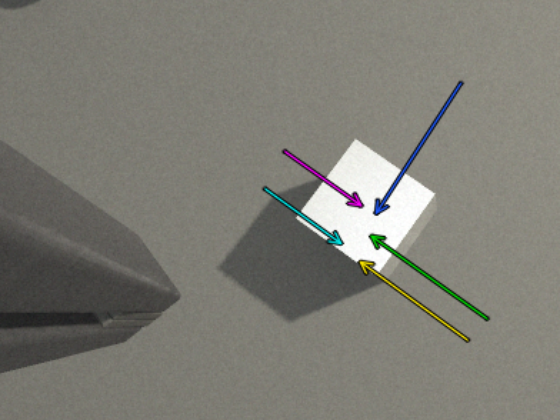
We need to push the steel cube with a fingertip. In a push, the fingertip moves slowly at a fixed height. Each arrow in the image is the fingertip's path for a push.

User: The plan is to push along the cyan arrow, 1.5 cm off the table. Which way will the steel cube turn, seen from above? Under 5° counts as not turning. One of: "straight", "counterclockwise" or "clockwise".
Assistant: counterclockwise
